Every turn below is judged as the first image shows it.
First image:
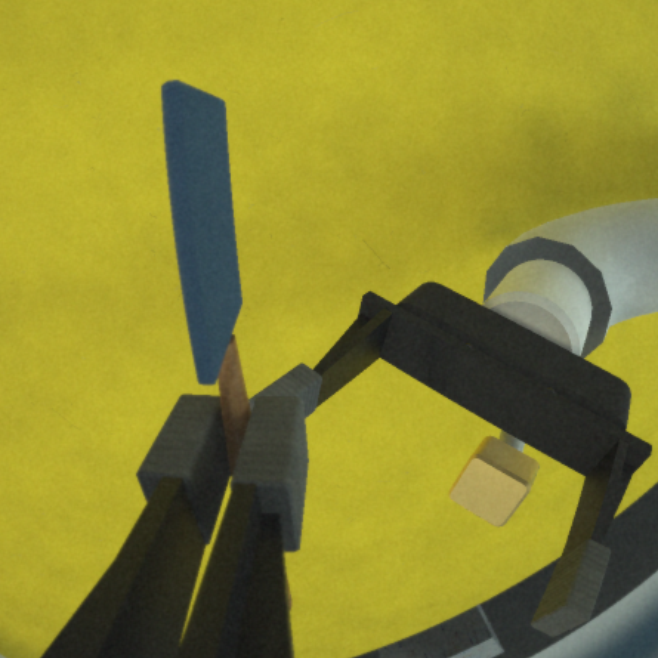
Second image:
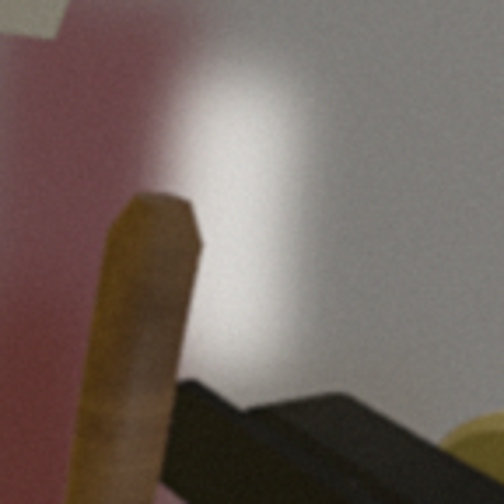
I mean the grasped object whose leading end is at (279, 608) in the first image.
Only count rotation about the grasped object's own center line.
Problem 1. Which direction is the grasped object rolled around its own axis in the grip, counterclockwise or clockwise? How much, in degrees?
counterclockwise, 5°

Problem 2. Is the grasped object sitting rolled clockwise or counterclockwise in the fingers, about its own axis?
counterclockwise
